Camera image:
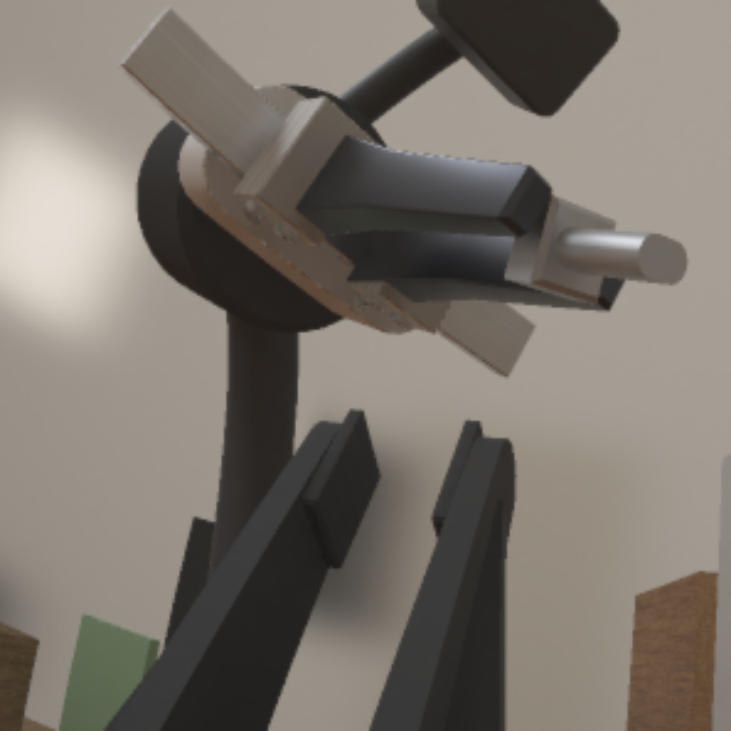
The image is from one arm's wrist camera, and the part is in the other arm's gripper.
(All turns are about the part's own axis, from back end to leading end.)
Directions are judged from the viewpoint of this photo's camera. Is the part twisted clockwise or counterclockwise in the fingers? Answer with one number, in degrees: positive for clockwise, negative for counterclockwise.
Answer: -18
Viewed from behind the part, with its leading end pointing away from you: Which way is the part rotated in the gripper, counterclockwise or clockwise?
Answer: clockwise
